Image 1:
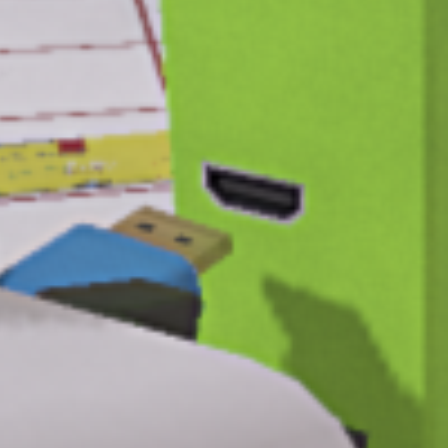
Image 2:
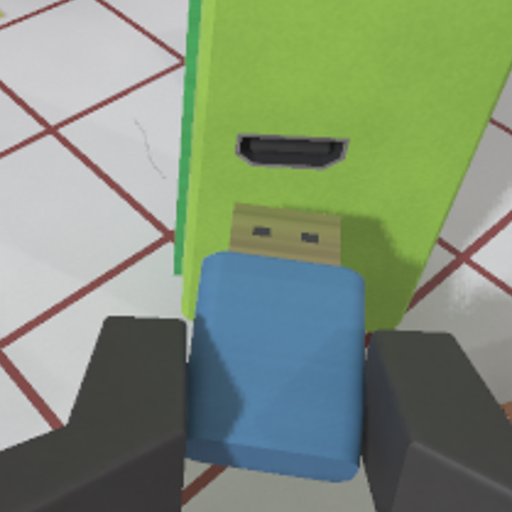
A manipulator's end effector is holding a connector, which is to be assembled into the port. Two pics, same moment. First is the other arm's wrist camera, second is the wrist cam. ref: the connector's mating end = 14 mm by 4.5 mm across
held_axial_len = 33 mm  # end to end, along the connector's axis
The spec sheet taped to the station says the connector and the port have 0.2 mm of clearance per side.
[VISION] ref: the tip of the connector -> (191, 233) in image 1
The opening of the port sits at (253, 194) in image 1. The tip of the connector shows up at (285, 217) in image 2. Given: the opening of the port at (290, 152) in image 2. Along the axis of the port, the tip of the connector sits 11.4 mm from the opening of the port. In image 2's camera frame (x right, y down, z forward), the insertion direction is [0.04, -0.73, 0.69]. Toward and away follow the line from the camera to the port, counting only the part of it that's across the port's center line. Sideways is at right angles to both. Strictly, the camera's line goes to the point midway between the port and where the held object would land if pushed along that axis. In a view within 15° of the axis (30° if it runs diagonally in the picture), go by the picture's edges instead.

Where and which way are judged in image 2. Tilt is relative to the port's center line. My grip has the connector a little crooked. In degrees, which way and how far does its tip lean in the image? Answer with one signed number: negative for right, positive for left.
-8°
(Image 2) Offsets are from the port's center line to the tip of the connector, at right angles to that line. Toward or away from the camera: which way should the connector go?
Toward the camera
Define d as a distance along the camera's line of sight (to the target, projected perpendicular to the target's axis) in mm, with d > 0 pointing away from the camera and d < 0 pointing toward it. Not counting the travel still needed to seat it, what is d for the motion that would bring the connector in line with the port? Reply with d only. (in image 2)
-1
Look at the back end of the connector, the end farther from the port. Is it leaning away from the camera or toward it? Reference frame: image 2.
Away
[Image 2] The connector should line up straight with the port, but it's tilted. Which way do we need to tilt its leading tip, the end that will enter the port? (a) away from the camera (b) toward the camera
a
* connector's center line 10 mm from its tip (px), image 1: (134, 271)
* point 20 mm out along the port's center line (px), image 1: (155, 251)
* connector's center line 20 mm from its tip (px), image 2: (275, 355)
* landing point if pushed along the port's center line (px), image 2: (279, 158)
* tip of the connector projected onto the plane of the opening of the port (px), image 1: (244, 201)
